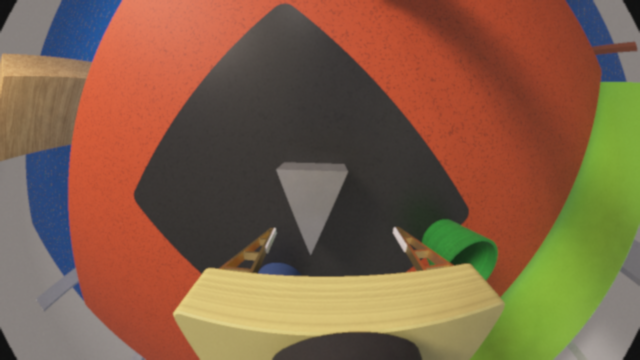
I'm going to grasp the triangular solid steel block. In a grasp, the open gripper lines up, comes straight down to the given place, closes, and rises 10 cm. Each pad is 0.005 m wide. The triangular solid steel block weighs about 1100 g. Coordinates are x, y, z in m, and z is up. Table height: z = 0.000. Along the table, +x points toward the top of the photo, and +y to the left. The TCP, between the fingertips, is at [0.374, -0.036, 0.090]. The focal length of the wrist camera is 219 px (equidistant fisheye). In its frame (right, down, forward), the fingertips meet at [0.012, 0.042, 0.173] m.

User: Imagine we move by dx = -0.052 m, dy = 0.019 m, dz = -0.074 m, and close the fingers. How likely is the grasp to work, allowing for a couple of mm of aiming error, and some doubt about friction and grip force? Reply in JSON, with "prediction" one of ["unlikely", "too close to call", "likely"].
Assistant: {"prediction": "unlikely"}

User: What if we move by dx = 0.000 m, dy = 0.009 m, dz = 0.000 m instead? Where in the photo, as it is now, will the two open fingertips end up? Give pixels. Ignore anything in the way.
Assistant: [265, 230] and [383, 230]

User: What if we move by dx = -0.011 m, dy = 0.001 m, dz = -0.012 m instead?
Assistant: [278, 235] and [386, 234]

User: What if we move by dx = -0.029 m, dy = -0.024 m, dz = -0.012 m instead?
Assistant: [306, 253] and [408, 250]

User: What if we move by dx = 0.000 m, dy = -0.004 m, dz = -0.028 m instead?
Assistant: [286, 217] and [388, 217]
